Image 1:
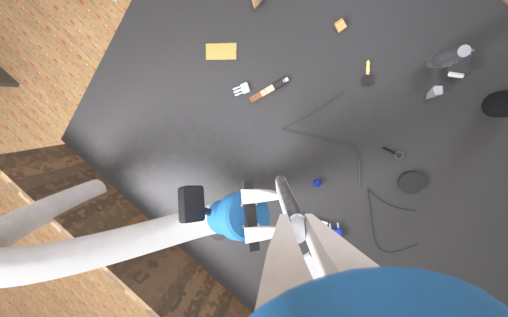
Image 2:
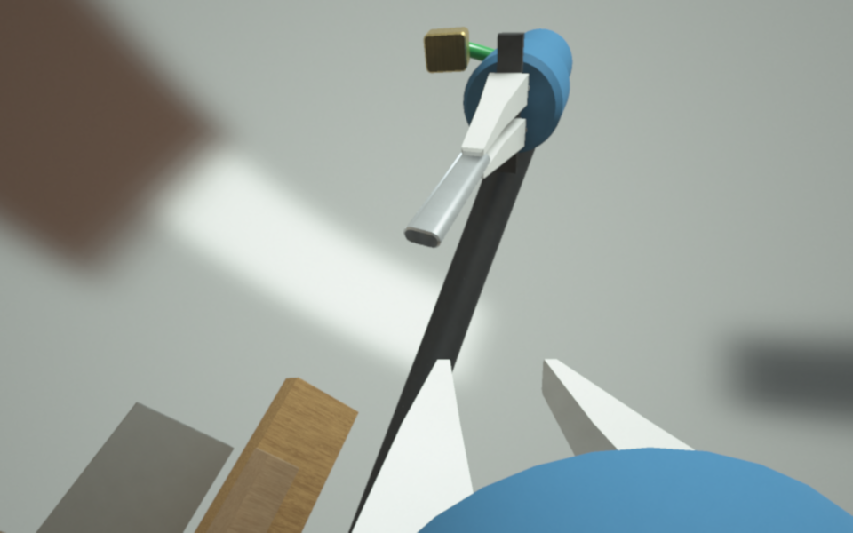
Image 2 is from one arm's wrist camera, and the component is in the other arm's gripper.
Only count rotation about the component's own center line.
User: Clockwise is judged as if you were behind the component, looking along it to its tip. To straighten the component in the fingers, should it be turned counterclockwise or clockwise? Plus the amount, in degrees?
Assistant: Clockwise, 6°
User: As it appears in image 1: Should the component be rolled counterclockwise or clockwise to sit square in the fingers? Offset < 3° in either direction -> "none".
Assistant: Clockwise
